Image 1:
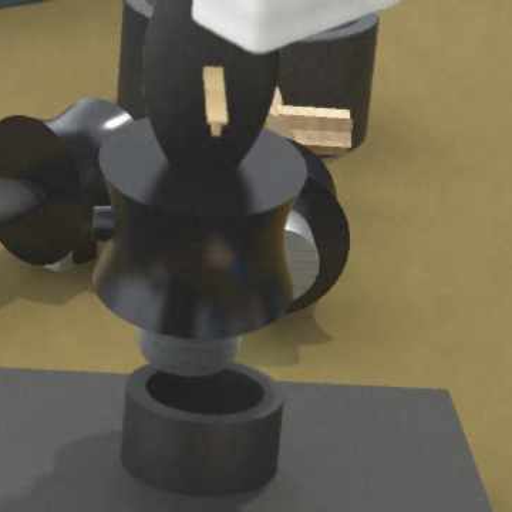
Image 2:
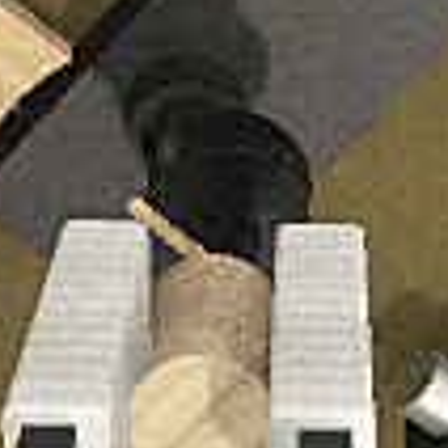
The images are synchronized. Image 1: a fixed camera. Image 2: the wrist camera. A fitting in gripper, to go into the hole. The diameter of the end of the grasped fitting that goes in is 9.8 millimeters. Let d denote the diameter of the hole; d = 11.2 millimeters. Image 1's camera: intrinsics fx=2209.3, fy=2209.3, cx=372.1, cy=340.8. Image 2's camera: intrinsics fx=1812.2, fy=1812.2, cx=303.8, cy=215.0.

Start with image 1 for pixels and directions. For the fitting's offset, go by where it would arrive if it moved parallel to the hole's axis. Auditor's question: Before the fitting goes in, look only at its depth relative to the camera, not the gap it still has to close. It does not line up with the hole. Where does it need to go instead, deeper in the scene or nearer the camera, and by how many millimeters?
Nearer the camera, 5 mm

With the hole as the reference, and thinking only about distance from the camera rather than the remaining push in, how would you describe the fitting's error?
Further from the camera than the target

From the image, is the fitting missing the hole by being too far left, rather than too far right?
Yes

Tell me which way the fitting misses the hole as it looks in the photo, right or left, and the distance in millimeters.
Left, 2 millimeters

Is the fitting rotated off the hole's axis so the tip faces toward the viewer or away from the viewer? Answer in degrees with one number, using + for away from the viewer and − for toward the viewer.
11
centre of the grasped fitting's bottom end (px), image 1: [188, 348]
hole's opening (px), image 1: [205, 389]
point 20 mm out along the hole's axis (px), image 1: [222, 187]
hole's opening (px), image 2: [189, 138]
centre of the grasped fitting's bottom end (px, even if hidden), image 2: [232, 162]
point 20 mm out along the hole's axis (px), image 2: [202, 227]
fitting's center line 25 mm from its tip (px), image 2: [222, 249]
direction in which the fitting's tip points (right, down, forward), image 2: [0.01, -0.39, 0.92]
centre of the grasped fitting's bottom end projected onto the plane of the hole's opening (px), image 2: [231, 154]
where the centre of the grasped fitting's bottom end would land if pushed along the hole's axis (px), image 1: [187, 365]
